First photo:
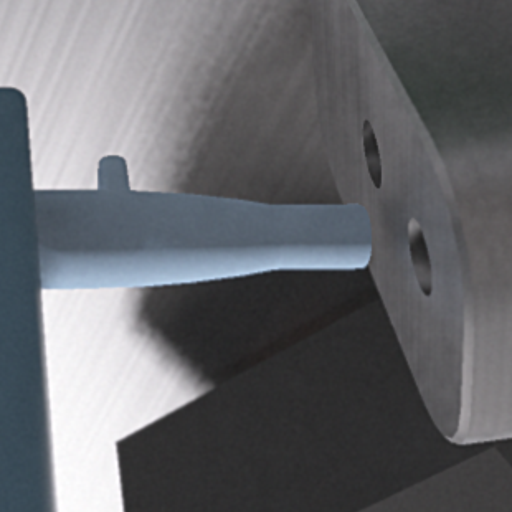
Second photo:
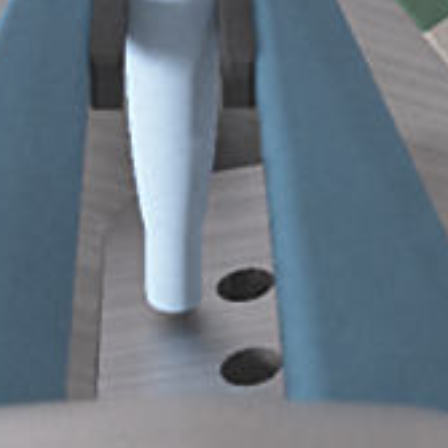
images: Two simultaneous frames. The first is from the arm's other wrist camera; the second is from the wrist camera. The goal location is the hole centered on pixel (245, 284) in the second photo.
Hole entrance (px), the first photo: [372, 154]
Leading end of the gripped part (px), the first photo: [362, 235]
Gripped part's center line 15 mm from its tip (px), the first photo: [151, 238]
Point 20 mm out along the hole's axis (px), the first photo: [88, 198]
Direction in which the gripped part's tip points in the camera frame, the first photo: [1.00, -0.01, 0.02]
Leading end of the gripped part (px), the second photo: [174, 296]
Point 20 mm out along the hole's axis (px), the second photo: [201, 68]
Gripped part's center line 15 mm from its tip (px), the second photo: [173, 130]
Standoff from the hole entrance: 1.3 mm
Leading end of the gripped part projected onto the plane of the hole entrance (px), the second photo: [177, 309]
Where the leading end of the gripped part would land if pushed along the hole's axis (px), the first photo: [380, 233]
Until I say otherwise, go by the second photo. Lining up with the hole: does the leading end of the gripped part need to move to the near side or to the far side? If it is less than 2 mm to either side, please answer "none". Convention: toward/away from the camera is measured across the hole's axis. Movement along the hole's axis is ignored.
none
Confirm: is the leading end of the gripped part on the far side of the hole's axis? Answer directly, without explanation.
No
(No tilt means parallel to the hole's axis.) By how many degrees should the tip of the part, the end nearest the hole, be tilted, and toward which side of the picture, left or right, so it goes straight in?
10° to the right
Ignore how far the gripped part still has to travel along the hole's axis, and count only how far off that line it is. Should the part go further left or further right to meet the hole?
right
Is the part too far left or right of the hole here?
left
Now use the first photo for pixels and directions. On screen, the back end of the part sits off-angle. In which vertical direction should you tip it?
Down
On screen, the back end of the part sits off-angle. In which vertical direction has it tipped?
Up
